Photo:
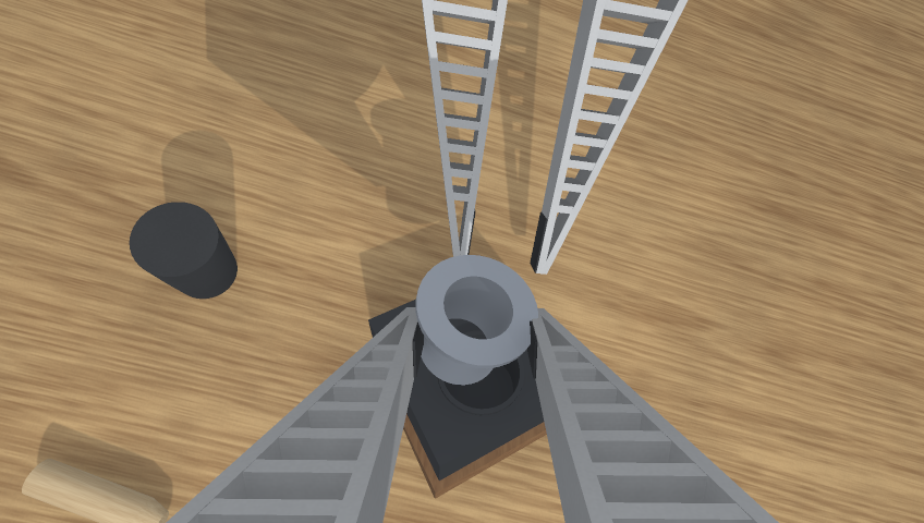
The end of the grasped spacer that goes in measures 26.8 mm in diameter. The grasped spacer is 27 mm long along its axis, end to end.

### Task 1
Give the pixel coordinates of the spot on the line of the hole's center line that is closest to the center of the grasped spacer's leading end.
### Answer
(485, 351)
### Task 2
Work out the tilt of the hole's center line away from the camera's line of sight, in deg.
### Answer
22°
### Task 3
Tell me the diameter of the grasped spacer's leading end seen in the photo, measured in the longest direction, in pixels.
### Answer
81 px
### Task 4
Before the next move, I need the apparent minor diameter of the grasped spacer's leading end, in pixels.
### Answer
72 px
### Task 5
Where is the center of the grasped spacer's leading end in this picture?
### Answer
(459, 346)
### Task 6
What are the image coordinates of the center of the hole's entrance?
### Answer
(481, 370)
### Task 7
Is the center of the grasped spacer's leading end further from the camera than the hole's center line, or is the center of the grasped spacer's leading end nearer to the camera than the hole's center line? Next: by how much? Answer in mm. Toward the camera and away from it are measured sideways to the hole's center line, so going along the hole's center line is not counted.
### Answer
Further, 0.3 mm
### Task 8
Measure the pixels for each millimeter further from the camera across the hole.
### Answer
2.6
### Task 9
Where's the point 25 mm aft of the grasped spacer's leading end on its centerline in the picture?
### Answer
(476, 310)
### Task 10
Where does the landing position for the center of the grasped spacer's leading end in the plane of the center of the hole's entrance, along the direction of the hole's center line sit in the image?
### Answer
(457, 365)
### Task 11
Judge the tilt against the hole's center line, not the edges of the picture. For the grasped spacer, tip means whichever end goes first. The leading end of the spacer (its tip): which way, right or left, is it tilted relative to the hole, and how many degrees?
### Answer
Left, 9°
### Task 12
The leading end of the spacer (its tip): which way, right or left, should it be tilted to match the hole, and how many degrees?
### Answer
Right, 9°
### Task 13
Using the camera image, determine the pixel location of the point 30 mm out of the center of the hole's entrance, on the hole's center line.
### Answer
(488, 334)
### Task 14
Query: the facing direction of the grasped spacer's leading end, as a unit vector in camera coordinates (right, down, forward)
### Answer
[-0.23, 0.54, 0.81]
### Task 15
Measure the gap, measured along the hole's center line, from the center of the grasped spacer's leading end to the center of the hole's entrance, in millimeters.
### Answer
17.1 mm
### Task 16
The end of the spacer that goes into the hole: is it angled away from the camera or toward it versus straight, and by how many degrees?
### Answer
Toward the camera, 2°
